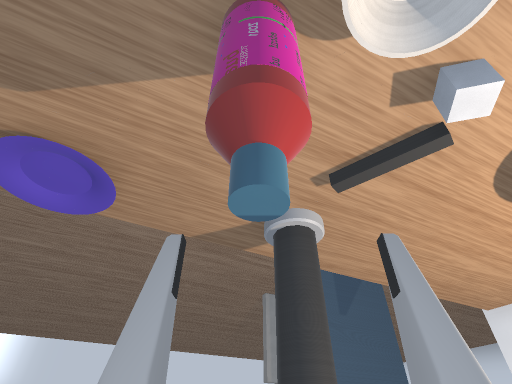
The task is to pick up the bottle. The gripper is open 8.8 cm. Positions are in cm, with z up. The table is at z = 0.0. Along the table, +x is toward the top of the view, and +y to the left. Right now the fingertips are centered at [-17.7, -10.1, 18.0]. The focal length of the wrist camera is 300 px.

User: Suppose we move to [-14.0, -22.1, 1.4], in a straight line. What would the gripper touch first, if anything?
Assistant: The bottle

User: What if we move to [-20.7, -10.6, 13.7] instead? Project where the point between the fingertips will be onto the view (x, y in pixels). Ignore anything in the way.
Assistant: [282, 200]

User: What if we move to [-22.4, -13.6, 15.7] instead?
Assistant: [330, 243]

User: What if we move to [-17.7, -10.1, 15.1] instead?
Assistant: [278, 186]

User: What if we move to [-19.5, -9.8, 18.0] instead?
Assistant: [273, 255]

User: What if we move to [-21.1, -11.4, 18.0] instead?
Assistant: [302, 269]

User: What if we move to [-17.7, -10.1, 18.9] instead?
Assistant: [282, 253]

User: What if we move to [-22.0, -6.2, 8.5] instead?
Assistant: [220, 157]

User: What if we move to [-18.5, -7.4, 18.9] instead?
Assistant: [222, 262]
